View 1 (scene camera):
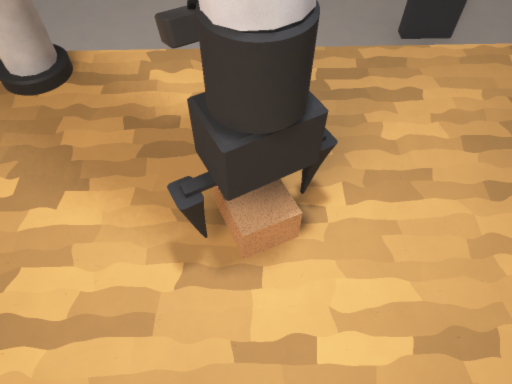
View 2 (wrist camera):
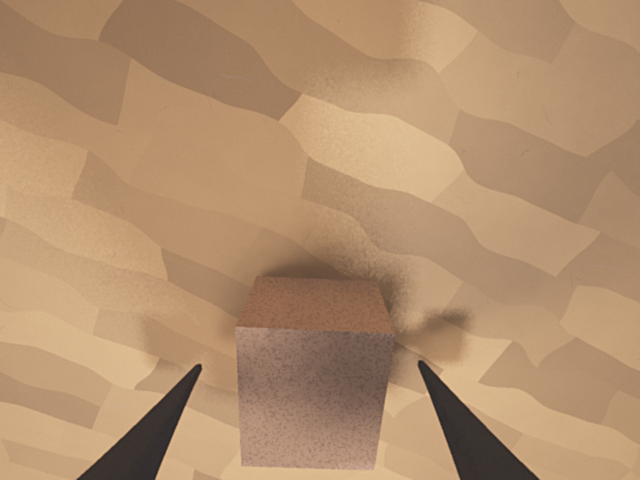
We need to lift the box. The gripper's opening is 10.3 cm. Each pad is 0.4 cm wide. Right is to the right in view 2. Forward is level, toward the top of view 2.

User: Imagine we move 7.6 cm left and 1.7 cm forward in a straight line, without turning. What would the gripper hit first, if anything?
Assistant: The box
